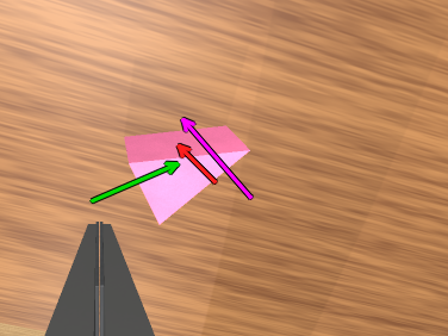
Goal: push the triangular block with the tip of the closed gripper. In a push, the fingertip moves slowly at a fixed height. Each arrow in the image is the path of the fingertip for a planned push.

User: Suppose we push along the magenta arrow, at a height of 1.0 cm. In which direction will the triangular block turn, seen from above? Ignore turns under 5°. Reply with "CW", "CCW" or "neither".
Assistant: CCW
